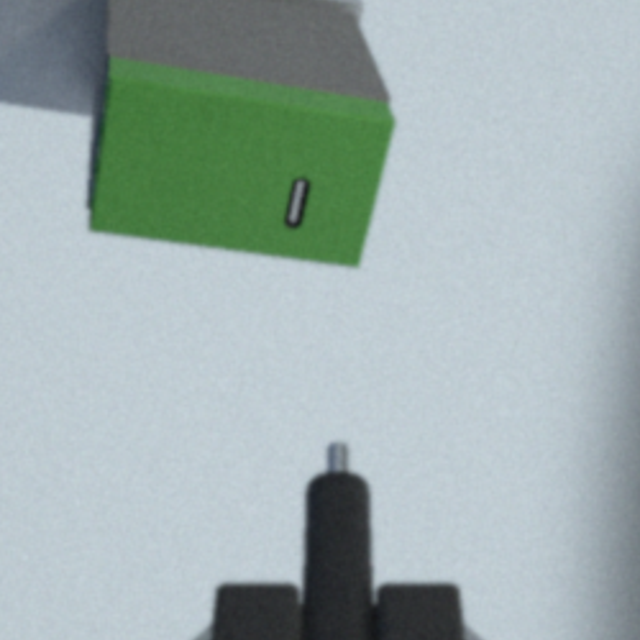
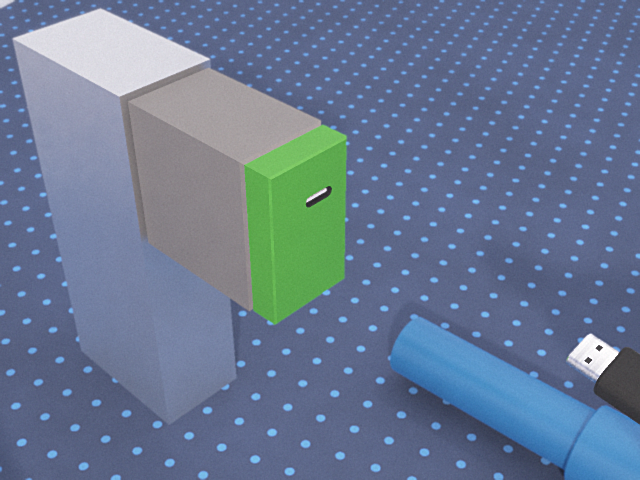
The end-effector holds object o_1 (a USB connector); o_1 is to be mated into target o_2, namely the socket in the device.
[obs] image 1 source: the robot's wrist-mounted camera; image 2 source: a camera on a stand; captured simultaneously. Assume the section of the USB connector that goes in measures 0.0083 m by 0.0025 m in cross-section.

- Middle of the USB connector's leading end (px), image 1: (337, 471)
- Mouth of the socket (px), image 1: (297, 203)
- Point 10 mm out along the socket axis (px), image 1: (304, 233)
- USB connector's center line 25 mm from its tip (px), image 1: (337, 627)
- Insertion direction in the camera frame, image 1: [-0.13, -0.53, 0.84]
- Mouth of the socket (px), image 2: (318, 196)
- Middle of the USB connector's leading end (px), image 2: (577, 347)
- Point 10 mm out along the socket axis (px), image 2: (350, 213)
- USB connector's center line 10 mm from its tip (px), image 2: (623, 378)
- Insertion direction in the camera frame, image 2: [-0.72, -0.41, 0.56]
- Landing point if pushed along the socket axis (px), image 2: (318, 206)
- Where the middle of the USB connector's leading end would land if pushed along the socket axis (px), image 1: (280, 200)
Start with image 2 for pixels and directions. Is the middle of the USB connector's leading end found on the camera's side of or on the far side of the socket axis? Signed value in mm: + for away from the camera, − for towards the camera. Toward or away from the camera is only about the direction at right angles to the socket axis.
1.8
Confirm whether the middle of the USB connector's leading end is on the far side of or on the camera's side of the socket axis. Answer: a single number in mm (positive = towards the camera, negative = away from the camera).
-1.8
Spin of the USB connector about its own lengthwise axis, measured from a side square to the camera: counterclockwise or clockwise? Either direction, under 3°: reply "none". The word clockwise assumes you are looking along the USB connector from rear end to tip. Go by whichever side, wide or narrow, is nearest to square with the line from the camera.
Clockwise
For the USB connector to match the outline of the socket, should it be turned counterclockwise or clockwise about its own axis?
Clockwise
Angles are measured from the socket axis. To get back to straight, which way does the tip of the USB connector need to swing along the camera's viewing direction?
Away from the camera
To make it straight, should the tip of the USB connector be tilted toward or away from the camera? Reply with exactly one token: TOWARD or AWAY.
AWAY
